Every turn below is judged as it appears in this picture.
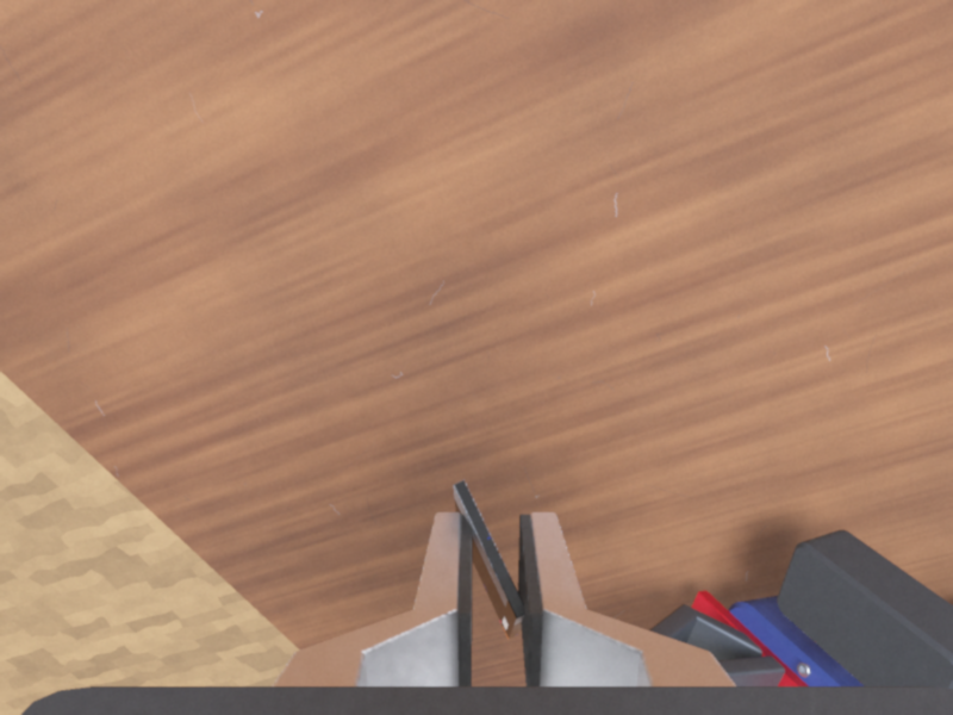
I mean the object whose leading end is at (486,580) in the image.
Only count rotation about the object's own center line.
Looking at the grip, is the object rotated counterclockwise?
Yes
